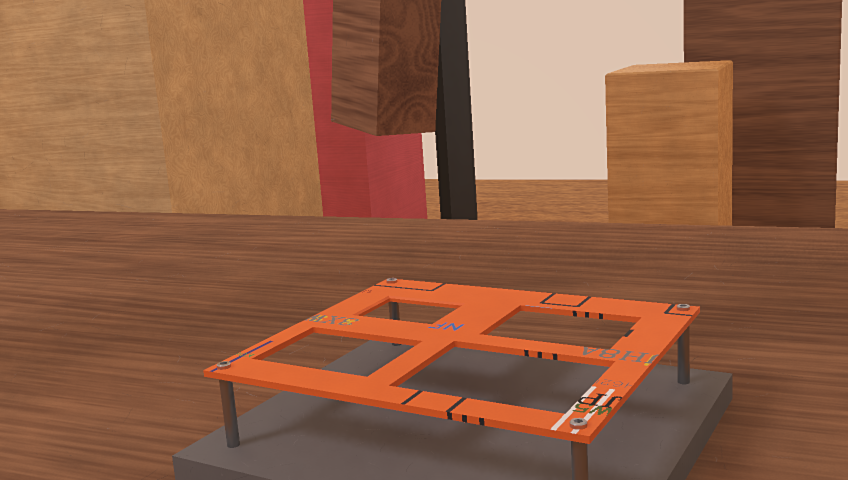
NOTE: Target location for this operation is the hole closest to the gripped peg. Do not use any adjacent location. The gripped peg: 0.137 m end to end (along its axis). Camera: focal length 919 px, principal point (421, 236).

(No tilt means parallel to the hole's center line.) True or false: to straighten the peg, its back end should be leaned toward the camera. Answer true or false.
false

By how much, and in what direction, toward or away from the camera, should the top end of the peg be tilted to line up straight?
3° away from the camera

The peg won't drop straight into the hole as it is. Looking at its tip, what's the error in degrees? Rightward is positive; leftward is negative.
-6°

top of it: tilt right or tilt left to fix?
left

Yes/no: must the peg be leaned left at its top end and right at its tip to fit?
yes

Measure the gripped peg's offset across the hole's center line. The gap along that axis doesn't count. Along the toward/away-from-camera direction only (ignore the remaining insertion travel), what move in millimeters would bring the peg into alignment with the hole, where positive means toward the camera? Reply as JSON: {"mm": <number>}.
{"mm": -5.8}

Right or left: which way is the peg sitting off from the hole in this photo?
left

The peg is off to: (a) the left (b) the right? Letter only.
a

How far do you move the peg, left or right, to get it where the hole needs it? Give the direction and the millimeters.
5.7 mm right
